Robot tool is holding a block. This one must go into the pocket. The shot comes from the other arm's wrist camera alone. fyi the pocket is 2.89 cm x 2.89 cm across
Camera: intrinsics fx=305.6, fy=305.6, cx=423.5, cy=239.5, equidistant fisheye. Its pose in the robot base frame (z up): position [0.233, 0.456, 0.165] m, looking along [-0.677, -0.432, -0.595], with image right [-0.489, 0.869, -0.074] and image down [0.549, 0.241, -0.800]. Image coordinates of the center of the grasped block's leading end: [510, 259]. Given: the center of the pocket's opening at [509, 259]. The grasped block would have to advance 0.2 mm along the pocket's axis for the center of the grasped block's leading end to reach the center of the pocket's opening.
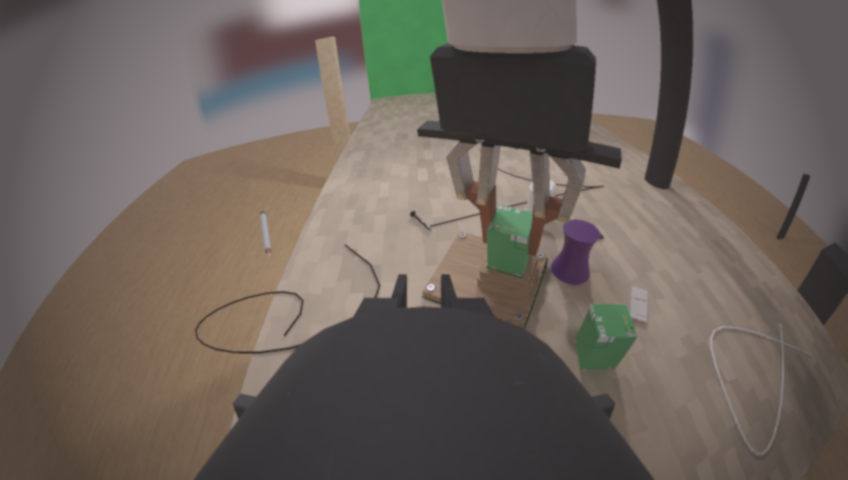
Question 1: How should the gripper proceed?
It's lined up and straight, so guide it straight in.
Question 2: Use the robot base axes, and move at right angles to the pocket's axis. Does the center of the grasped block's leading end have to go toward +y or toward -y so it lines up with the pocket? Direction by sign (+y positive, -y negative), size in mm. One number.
0
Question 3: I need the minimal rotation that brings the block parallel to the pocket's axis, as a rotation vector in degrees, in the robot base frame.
[0, 0, 0]
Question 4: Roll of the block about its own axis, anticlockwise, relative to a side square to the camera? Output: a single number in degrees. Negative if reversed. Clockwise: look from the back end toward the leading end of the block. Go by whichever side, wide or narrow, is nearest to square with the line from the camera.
-14
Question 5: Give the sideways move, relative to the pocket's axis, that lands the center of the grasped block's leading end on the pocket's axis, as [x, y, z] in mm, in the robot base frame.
[0.0, -0.3, 0.0]
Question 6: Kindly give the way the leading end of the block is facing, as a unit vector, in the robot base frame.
[-0.15, 0.01, -0.99]
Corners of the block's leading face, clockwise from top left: [499, 243], [531, 251], [521, 276], [488, 267]
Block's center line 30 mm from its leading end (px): [512, 231]
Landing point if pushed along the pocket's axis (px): [510, 259]
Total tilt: 0°
